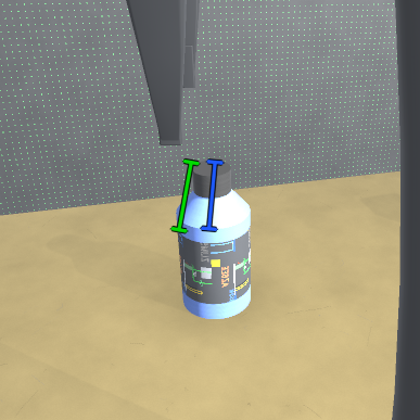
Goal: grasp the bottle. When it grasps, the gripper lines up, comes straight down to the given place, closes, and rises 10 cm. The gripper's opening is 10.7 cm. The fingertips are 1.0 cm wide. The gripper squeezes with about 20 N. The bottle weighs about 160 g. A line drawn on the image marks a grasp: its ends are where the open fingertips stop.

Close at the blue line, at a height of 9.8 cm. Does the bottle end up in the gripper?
Yes
